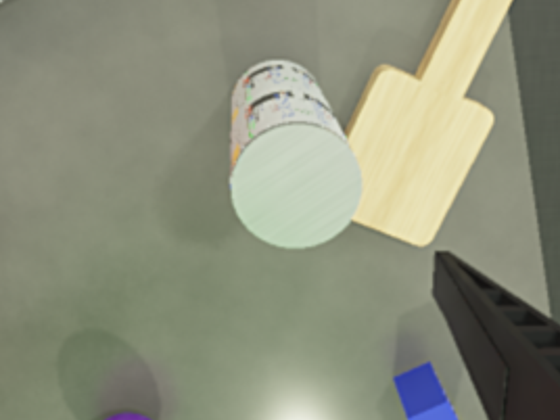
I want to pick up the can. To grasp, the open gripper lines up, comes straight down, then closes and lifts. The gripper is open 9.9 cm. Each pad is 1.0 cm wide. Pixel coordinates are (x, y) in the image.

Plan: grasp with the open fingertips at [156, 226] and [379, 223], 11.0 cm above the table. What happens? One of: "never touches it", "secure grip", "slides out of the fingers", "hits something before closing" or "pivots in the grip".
slides out of the fingers
